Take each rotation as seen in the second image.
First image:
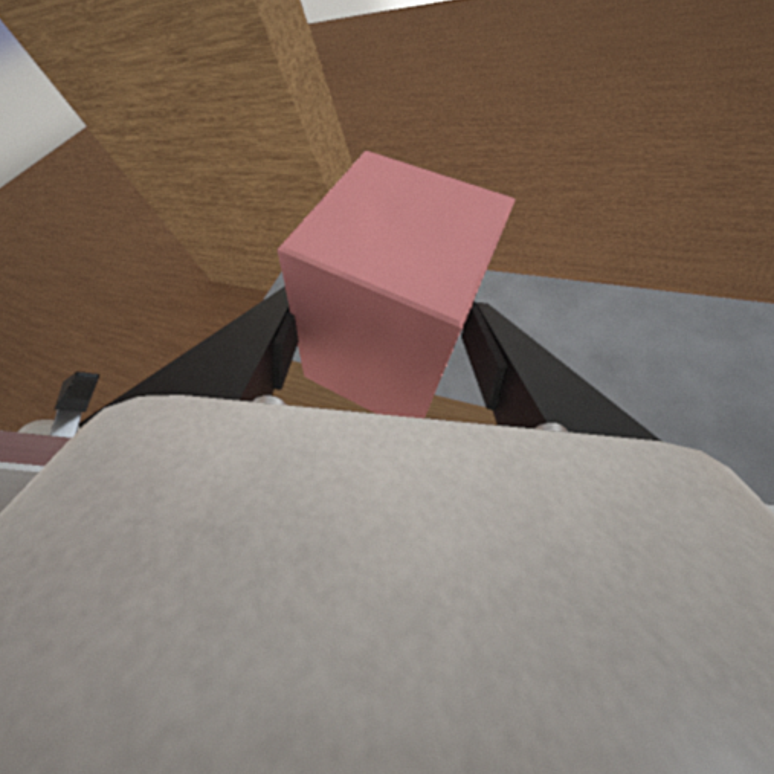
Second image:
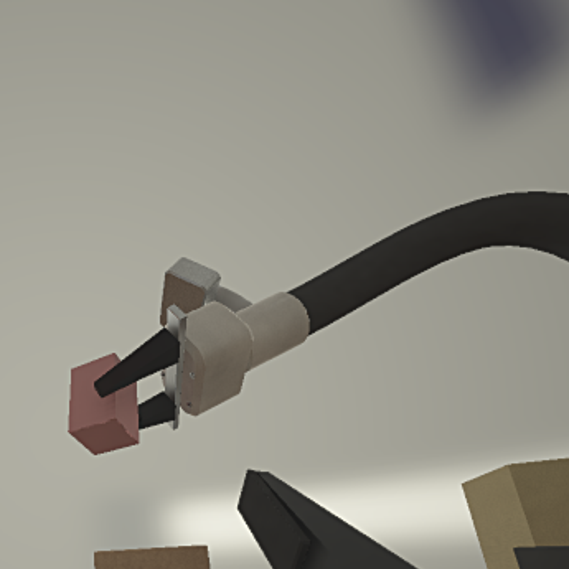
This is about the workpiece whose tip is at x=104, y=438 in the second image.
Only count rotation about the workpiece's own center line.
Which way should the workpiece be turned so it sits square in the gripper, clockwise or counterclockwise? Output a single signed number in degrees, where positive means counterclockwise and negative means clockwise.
-23
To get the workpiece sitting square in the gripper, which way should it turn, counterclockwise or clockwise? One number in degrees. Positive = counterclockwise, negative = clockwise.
-23
